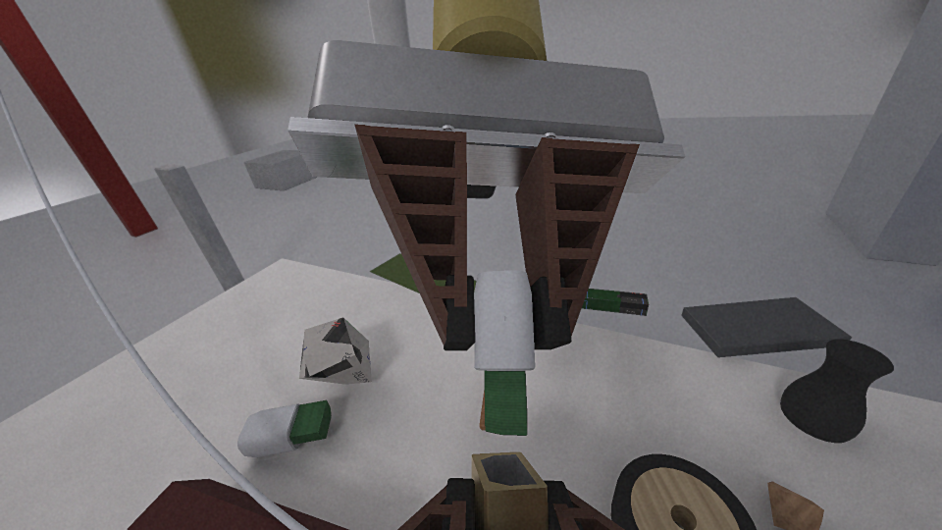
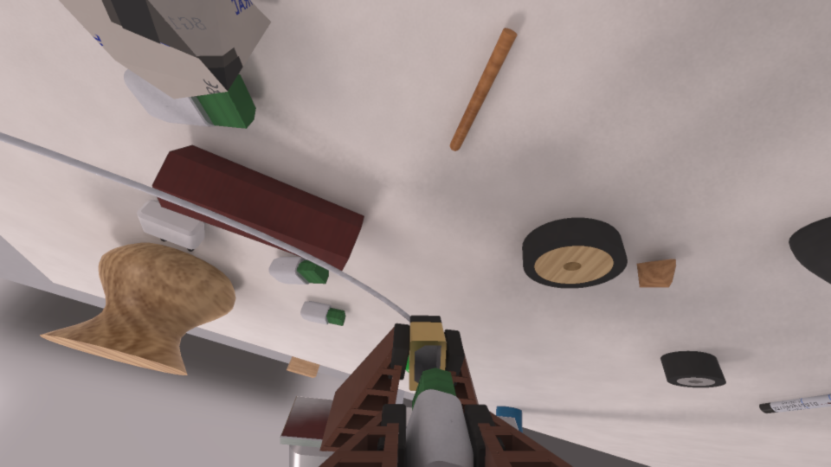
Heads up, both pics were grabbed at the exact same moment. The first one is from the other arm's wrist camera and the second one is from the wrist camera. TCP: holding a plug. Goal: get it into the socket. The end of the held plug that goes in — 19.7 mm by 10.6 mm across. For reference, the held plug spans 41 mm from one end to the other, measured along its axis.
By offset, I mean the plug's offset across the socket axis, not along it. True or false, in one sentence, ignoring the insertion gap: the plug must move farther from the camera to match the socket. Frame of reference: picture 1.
True, it must move farther from the camera.
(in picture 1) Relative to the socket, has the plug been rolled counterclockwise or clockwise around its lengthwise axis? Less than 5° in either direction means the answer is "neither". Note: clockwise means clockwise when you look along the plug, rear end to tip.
clockwise
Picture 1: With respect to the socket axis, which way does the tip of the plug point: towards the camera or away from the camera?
towards
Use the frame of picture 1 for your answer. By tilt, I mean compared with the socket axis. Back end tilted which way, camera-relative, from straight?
Away from the camera.
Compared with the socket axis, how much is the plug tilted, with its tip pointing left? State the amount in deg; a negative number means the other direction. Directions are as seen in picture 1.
0
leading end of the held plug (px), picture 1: (507, 426)
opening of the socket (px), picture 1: (505, 468)
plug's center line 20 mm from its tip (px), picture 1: (505, 350)
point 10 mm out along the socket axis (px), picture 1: (504, 429)
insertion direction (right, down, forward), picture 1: [0.00, 0.98, -0.19]
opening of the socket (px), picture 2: (427, 366)
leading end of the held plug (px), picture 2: (429, 389)
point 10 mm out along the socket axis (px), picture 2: (428, 382)
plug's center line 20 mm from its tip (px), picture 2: (434, 429)
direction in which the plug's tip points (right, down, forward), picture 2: [-0.03, -0.16, 0.99]
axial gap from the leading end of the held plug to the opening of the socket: 11.3 mm
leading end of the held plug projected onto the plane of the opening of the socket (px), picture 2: (428, 371)
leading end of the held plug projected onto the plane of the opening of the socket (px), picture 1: (508, 472)
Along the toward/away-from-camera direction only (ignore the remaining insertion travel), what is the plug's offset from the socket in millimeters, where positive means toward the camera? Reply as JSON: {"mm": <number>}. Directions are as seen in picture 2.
{"mm": -2.3}
